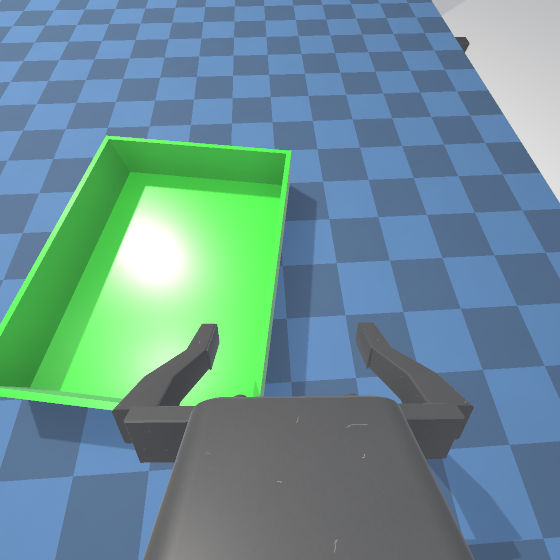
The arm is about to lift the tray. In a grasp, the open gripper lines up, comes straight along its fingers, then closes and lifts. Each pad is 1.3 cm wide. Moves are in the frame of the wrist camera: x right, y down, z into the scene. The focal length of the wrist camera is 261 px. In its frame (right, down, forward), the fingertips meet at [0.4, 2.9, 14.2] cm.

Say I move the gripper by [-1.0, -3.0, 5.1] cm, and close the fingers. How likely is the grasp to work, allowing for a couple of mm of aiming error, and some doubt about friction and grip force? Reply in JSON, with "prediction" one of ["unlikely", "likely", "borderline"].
{"prediction": "likely"}
